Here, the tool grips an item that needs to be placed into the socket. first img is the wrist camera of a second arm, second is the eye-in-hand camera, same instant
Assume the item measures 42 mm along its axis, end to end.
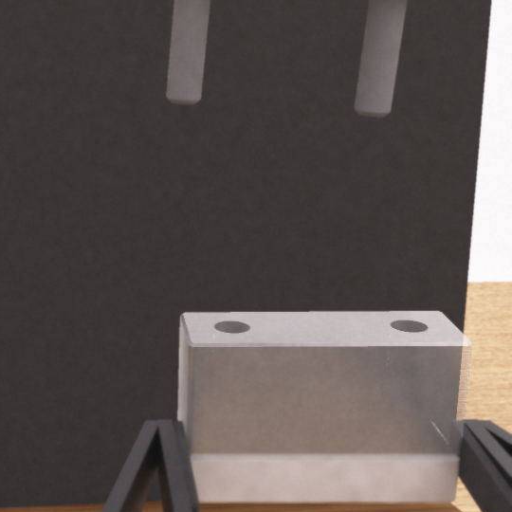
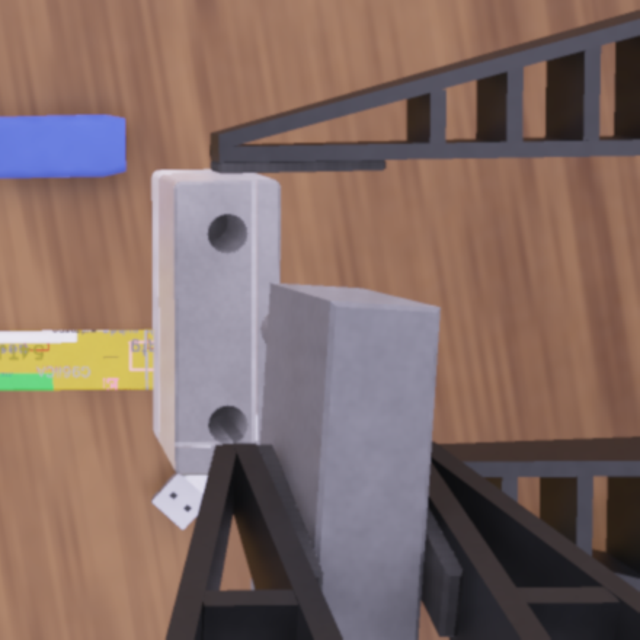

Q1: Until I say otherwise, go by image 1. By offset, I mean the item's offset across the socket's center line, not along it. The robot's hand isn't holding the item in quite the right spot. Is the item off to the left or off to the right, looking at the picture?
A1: It's off to the left.
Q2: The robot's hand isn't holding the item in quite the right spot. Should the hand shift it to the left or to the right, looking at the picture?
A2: It should shift it to the right.
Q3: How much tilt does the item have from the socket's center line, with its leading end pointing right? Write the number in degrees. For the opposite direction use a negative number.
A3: -4
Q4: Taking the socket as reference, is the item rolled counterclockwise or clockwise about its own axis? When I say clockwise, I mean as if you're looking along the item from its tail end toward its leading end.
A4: clockwise
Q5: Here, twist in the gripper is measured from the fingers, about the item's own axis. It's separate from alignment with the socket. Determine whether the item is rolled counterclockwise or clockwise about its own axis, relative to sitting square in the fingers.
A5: clockwise
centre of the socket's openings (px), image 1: (320, 326)
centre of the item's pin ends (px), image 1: (276, 108)
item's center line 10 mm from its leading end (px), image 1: (285, 29)
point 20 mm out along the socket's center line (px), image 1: (329, 183)
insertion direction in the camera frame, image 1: [0.02, 0.96, 0.30]
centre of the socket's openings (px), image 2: (227, 329)
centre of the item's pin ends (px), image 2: (273, 441)
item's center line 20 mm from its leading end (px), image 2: (314, 473)
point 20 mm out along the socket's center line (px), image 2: (256, 357)
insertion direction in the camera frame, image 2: [0.04, -0.09, 1.00]
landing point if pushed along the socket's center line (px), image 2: (227, 388)
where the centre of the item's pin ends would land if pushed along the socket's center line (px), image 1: (266, 326)
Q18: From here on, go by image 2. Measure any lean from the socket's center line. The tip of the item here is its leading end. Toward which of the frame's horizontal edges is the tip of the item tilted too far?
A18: Toward the bottom edge
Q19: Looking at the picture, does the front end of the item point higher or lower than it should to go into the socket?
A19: lower
